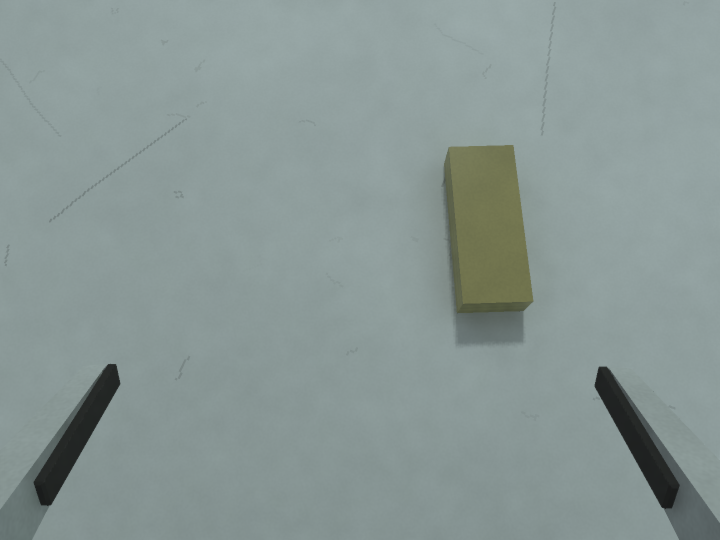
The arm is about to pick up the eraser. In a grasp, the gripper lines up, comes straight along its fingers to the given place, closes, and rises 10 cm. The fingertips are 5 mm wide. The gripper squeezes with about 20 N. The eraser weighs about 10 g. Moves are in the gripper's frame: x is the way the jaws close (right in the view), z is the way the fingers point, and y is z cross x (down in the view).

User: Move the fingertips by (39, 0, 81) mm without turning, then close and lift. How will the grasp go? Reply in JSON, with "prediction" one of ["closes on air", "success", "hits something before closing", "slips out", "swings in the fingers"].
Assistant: {"prediction": "success"}
